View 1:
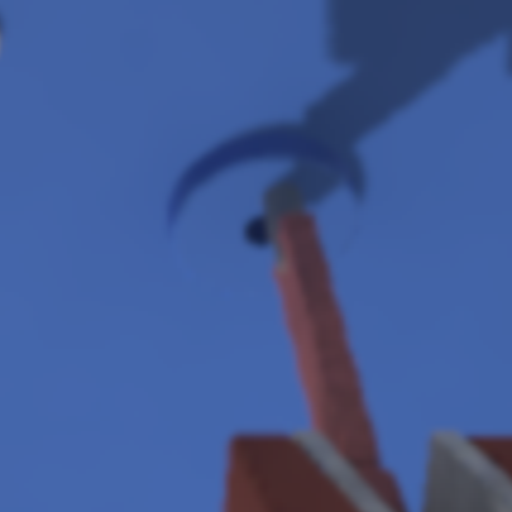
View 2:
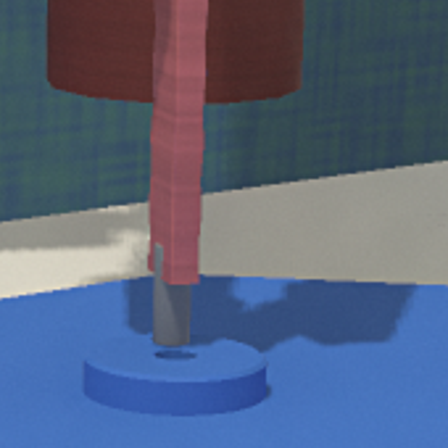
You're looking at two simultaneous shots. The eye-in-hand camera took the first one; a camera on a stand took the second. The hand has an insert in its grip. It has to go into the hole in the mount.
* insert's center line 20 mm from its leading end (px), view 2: (177, 131)
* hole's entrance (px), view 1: (266, 230)
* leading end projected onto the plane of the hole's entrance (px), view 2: (170, 343)
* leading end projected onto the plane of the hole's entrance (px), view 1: (280, 195)
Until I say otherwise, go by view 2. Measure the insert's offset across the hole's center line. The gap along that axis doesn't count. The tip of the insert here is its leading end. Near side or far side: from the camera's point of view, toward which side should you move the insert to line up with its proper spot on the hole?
Near side
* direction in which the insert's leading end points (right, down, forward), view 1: [-0.03, -0.73, 0.68]
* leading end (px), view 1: (281, 196)
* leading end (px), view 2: (170, 341)
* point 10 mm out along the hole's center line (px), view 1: (285, 306)
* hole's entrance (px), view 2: (175, 354)
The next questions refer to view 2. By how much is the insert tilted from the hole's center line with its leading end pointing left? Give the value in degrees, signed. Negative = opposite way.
0
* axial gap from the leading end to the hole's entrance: 0.2 mm
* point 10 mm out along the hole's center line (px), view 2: (178, 248)
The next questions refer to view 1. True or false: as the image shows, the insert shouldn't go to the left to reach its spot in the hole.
False
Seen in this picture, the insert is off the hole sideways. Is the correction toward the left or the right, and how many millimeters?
Toward the left, 2.0 mm
